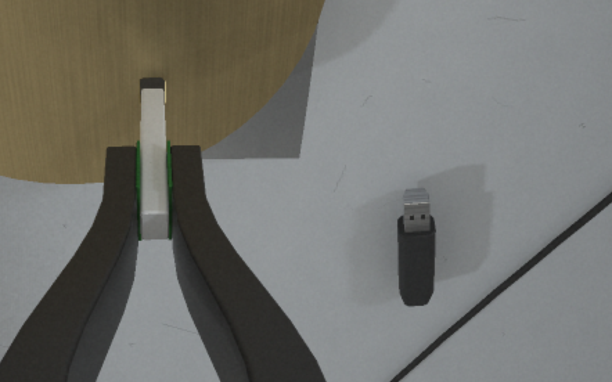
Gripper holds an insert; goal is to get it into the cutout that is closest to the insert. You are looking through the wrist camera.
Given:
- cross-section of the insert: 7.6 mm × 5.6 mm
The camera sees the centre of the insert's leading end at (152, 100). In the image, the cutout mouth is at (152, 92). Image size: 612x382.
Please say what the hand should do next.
It's lined up and straight, so slide it straight in.
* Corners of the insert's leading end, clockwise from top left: (141, 87), (163, 87), (163, 113), (141, 113)
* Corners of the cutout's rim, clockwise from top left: (139, 78), (164, 78), (164, 106), (140, 106)
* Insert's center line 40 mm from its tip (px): (154, 208)
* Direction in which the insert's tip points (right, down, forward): [-0.01, -0.64, 0.76]
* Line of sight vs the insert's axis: 32 deg
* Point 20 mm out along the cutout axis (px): (153, 138)
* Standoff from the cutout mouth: 3.8 mm
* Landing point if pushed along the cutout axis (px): (152, 92)
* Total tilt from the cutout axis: 0 deg
